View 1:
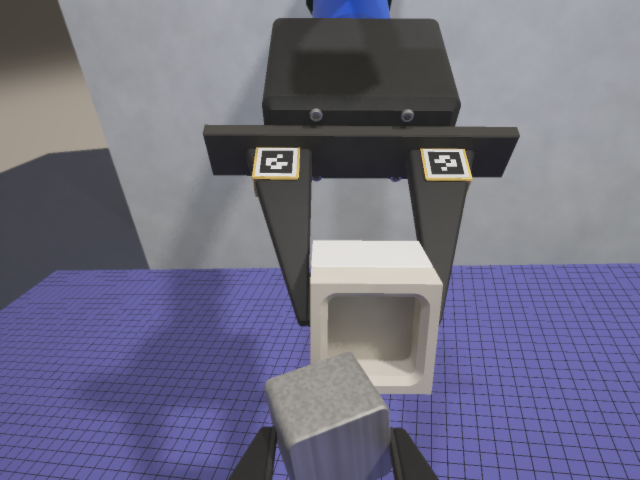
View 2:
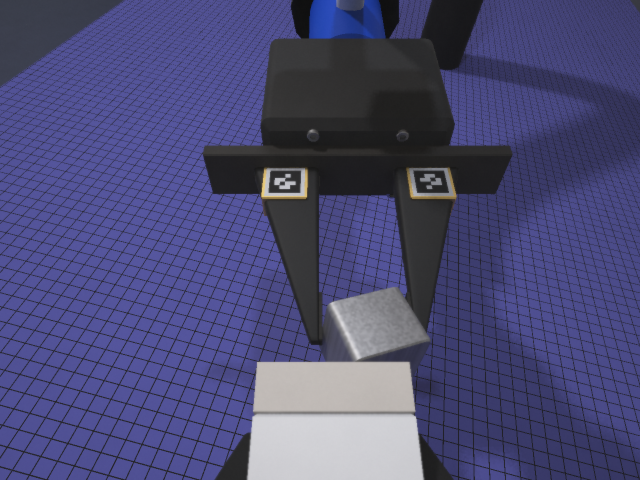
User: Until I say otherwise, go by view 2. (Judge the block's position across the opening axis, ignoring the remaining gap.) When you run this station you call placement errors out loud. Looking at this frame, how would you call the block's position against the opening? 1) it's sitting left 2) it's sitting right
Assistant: 2

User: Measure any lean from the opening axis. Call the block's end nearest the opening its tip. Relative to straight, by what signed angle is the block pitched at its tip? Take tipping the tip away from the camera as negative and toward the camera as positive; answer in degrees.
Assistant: +4°

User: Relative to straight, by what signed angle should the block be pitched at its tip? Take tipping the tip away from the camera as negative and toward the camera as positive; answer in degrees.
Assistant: -4°

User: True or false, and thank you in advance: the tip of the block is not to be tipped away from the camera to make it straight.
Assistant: False

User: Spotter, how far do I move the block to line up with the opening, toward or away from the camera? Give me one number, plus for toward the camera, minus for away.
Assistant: +14 mm

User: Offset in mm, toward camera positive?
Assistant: -14 mm

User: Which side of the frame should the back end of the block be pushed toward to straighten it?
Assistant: Right

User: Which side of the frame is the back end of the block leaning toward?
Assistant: Left
